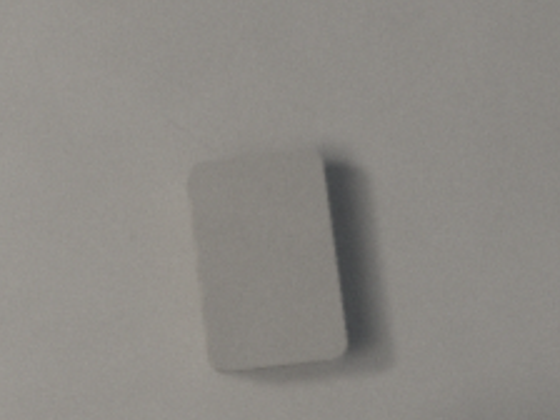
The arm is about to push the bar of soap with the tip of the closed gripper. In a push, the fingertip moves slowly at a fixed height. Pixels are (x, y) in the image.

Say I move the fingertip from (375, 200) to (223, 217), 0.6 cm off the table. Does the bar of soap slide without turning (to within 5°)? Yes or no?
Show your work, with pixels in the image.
In the image, it goes mostly left.
The center of mass is at (265, 262).
The push's line passes above the center of mass.
Pushing left, above the center of mass, turns it counterclockwise.
Answer: No
